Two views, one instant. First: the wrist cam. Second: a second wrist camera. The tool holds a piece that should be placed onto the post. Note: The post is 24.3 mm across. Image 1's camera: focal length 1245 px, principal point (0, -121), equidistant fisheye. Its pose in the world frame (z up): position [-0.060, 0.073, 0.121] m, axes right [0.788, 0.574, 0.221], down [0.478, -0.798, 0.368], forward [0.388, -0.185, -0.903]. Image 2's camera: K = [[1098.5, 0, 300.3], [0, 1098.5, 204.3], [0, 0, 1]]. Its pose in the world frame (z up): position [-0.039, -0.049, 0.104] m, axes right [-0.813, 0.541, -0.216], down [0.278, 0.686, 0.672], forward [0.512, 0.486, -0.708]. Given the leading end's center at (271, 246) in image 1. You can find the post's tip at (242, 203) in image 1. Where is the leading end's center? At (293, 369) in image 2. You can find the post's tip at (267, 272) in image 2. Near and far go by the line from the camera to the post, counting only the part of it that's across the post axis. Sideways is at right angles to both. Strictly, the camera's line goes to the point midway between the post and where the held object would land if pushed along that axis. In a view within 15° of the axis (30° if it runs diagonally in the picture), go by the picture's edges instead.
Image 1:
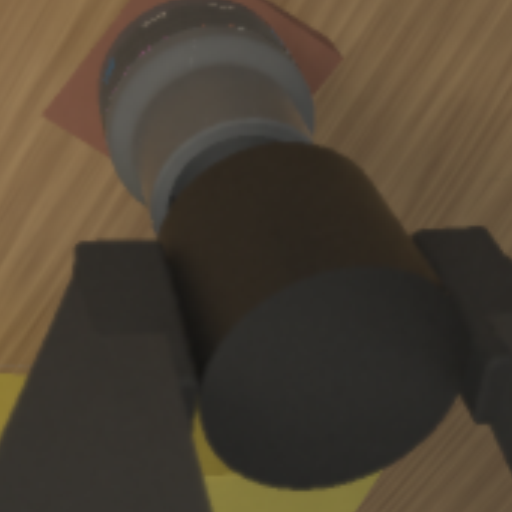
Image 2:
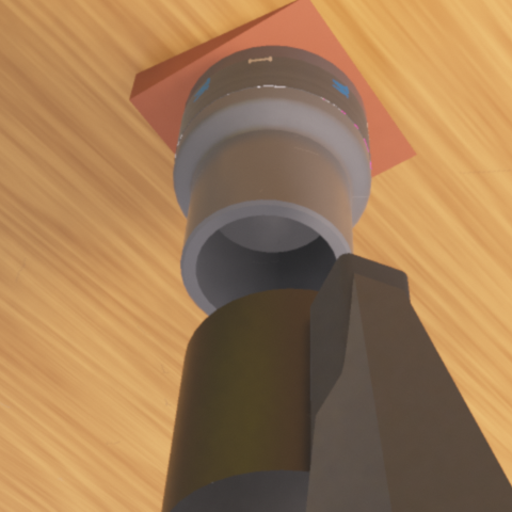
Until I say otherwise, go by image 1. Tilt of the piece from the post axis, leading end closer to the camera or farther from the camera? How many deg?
1 degree closer
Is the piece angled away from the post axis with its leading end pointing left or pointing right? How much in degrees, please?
2 degrees left
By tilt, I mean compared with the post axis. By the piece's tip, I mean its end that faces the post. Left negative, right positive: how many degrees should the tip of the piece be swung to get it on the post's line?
2°
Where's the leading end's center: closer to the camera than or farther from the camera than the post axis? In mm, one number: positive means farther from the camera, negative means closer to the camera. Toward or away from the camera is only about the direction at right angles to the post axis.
-4
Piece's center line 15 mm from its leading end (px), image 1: (305, 317)
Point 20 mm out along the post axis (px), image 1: (276, 285)
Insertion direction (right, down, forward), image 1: [-0.02, -0.24, 0.97]
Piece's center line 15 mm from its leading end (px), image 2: (290, 463)
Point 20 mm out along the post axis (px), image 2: (261, 374)
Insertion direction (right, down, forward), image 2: [0.01, -0.58, 0.81]
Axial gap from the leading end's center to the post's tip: 18 mm
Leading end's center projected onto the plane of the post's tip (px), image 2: (295, 278)
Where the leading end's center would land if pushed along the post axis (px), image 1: (240, 176)
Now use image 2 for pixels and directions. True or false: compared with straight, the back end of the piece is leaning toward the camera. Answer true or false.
false
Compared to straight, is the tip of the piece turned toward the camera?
Yes
